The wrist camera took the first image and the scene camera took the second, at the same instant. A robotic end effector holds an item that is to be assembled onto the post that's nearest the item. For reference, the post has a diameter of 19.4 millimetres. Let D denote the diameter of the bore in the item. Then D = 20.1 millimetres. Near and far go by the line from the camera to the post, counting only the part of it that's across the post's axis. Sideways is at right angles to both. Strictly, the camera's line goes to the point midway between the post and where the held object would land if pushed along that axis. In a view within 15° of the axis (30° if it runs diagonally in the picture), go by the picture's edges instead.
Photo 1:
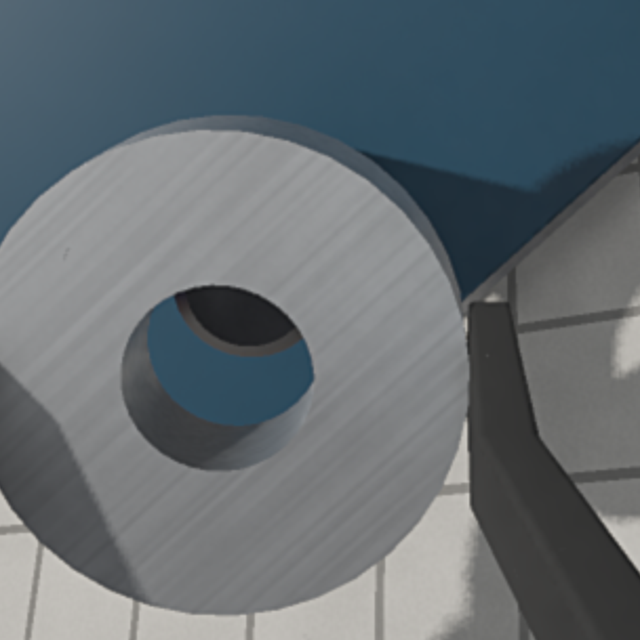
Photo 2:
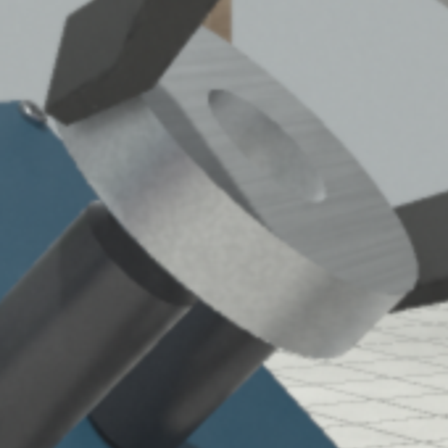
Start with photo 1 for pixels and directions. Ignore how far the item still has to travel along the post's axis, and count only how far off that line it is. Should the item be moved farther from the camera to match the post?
No
